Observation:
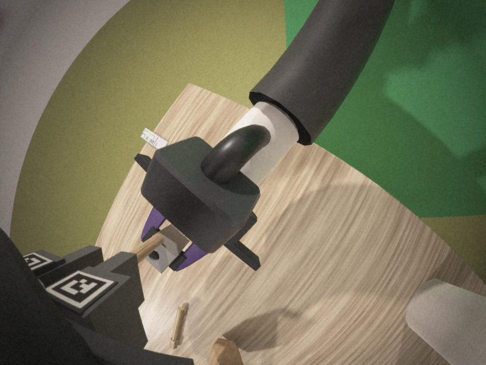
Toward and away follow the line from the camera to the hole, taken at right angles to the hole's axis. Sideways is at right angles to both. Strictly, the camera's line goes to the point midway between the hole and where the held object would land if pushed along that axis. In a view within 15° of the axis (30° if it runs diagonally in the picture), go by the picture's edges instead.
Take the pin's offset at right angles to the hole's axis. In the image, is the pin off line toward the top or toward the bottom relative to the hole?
Toward the top
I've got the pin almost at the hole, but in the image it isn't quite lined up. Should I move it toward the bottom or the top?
bottom
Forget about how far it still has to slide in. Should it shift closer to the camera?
No
